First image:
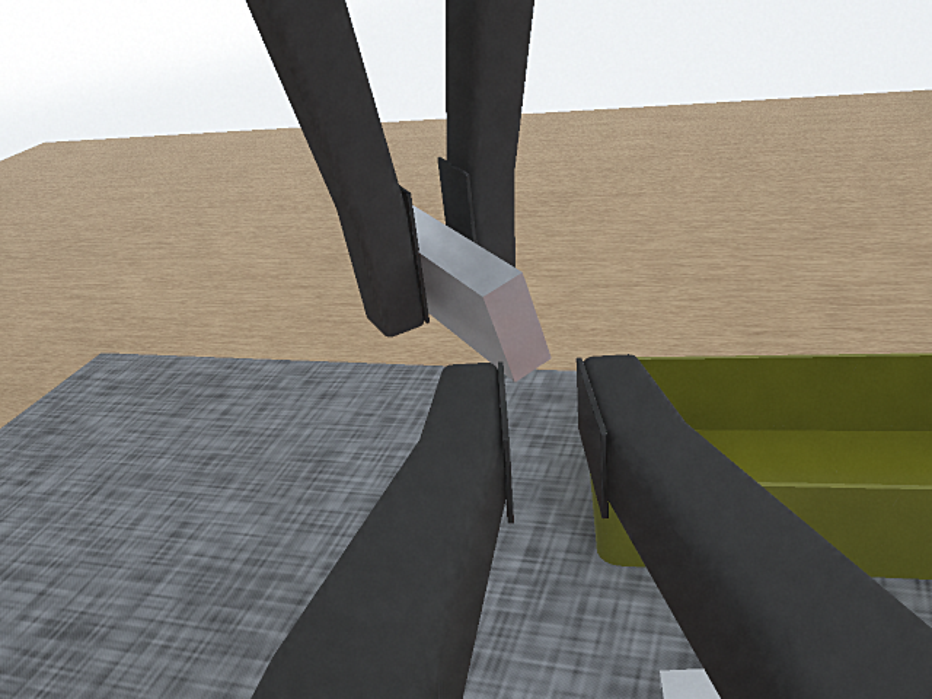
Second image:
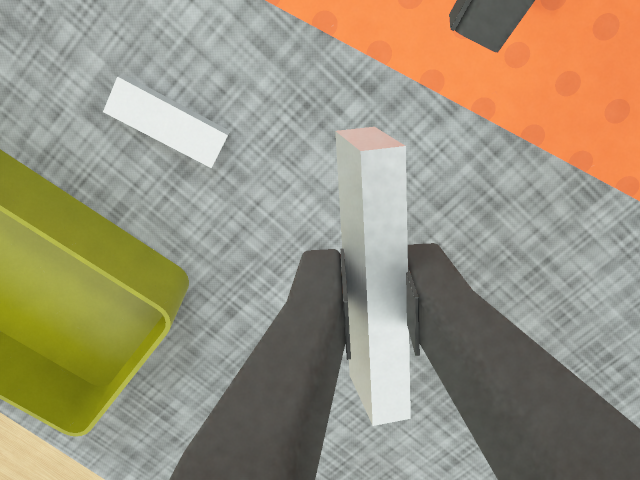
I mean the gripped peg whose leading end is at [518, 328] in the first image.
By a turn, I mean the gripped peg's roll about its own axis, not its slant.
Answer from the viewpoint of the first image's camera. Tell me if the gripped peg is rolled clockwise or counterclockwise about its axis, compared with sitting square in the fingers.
counterclockwise
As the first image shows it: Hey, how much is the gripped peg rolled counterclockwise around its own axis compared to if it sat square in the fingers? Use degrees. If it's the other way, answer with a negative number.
12
